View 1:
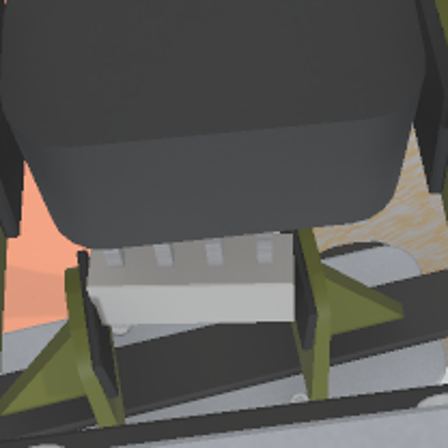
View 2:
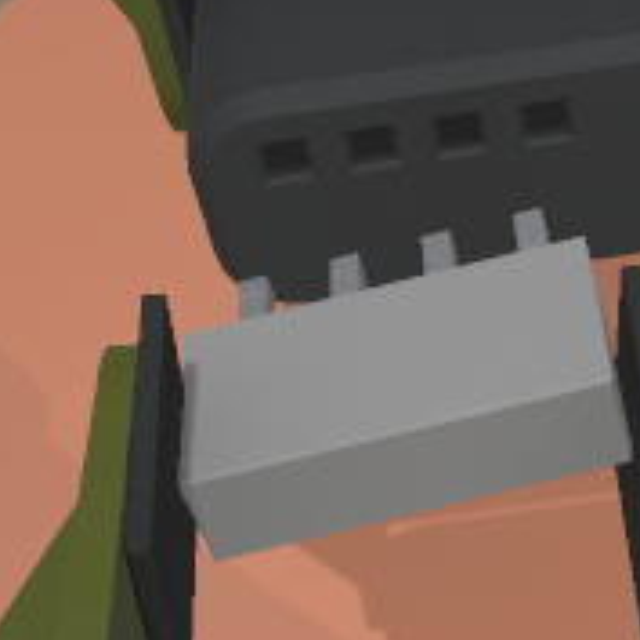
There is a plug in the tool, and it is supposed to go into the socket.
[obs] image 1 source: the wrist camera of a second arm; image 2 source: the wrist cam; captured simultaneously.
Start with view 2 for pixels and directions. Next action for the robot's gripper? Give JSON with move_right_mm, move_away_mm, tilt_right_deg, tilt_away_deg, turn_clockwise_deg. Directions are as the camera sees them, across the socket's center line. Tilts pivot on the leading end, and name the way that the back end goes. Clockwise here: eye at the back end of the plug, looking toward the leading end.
{"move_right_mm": 2.7, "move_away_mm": -0.3, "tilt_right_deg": 0, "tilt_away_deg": 3, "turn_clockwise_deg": 6}
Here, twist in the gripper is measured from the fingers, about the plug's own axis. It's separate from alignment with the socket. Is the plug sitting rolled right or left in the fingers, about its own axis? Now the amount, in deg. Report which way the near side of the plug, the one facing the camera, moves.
left, 13 degrees
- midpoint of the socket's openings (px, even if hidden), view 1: (200, 198)
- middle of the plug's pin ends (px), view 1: (187, 237)
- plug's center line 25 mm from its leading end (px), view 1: (198, 296)
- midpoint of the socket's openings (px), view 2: (416, 142)
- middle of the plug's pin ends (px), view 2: (393, 255)
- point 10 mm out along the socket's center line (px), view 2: (422, 213)
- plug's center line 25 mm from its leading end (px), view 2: (409, 463)
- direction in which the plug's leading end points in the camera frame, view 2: [-0.14, -0.64, 0.75]
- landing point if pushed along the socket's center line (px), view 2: (386, 146)
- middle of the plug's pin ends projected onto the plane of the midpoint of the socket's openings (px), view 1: (181, 200)
